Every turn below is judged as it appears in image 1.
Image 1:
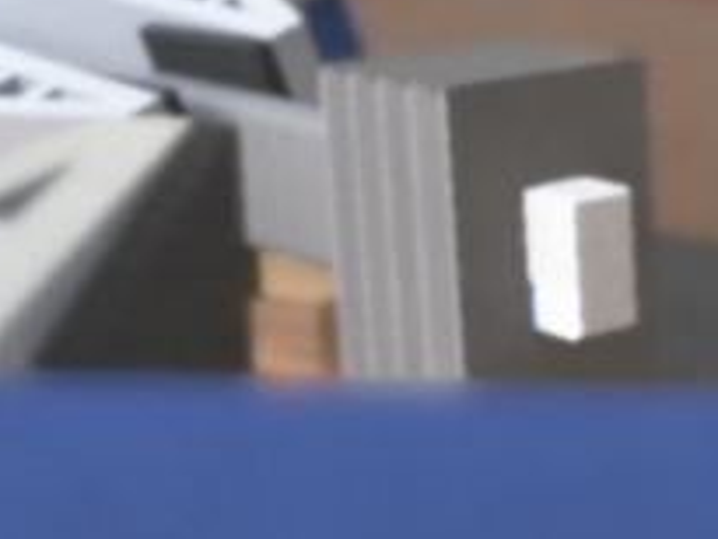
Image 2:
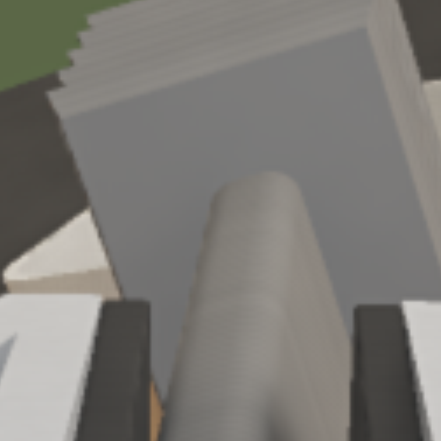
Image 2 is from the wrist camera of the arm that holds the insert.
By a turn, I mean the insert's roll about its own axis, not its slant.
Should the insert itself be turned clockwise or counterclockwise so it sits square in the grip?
counterclockwise
